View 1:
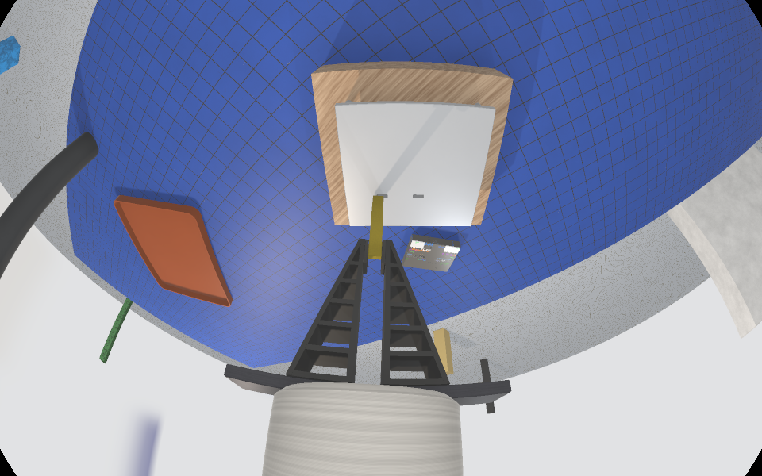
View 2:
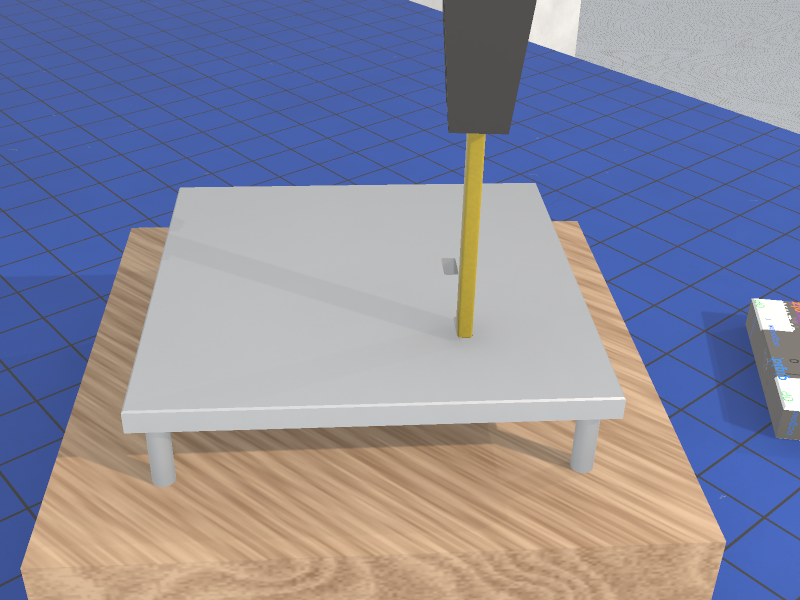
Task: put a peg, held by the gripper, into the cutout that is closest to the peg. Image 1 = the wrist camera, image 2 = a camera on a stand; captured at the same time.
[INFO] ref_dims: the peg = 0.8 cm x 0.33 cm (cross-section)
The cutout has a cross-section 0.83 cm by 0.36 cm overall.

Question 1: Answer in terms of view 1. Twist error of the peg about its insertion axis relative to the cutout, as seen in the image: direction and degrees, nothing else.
clockwise 4.7°
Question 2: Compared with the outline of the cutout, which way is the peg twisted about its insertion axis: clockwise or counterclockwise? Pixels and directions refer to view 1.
It's twisted clockwise.
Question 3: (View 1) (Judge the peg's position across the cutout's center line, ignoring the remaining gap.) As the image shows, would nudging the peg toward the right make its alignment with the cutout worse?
No
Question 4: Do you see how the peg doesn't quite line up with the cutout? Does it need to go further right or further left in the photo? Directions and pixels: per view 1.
It needs to go further right.
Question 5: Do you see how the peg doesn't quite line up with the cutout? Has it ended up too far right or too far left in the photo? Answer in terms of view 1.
It's ended up too far left.
